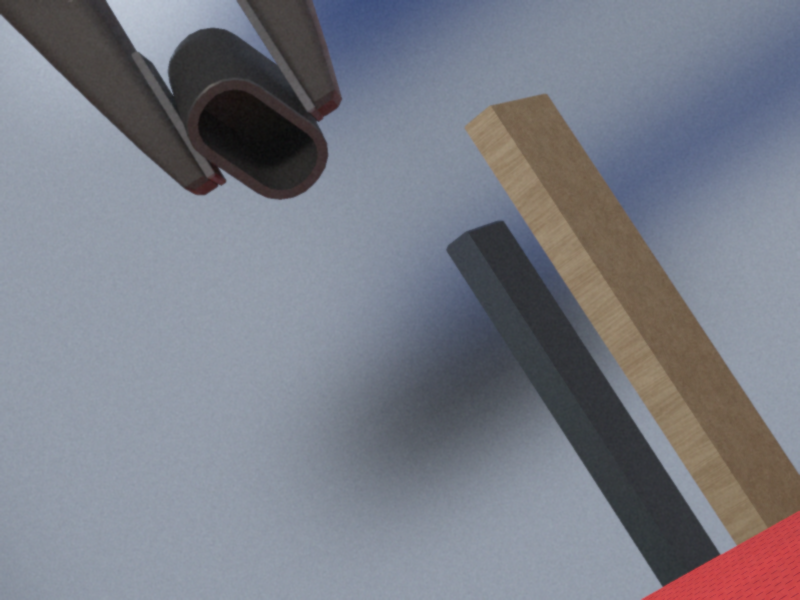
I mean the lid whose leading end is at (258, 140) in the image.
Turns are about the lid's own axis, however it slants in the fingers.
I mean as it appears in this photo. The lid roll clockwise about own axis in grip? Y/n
No
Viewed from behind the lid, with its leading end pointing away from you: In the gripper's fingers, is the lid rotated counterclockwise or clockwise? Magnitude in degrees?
Clockwise, 19°
